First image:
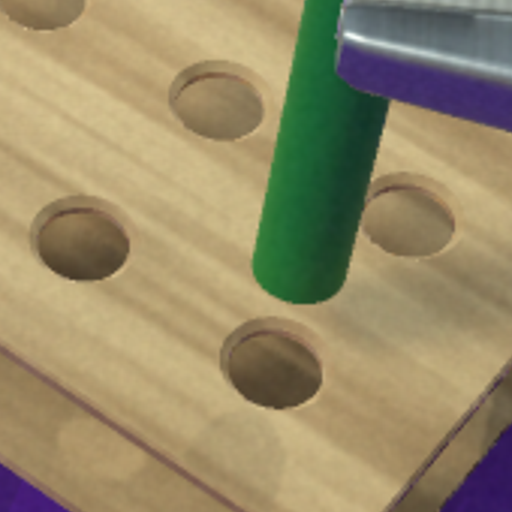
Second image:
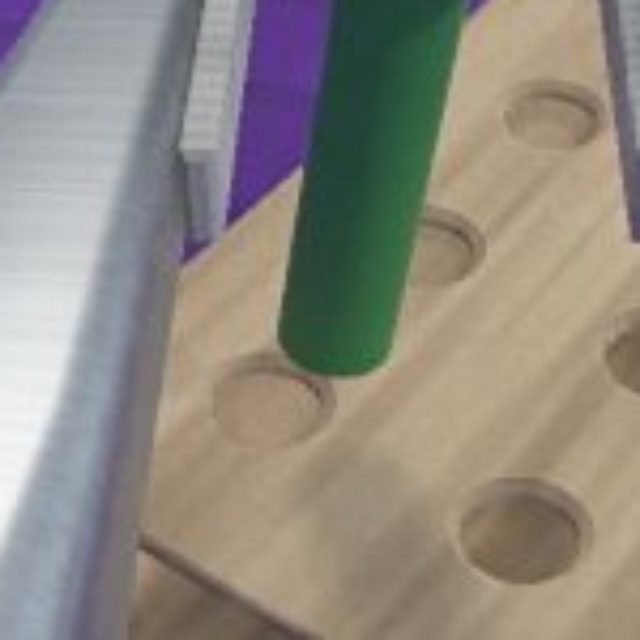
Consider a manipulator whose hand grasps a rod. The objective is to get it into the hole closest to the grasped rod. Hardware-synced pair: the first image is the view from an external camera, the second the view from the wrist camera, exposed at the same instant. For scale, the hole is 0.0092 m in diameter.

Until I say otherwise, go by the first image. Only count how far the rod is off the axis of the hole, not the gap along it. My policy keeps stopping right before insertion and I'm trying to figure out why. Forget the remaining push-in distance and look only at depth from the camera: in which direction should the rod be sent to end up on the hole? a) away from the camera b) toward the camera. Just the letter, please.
b
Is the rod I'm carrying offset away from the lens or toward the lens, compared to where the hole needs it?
It's offset away from the lens.
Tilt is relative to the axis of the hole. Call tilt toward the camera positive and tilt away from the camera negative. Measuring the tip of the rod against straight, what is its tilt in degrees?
+5°
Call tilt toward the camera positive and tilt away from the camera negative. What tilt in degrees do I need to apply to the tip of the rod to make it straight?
-5°
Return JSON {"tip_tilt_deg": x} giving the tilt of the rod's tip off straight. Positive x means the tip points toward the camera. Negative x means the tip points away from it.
{"tip_tilt_deg": 5}
